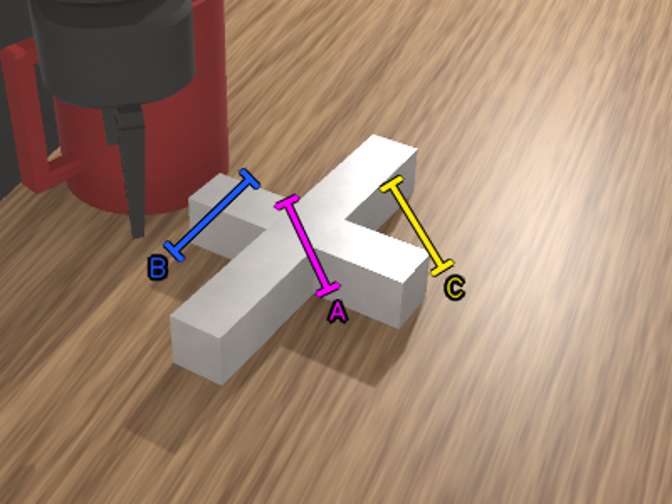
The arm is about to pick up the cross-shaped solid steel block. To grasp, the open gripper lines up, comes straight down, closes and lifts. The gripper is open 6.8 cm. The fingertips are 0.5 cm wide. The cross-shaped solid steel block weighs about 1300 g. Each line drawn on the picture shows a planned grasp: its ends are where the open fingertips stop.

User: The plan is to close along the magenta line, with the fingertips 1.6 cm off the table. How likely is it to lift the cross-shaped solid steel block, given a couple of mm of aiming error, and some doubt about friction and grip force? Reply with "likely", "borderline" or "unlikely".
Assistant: likely
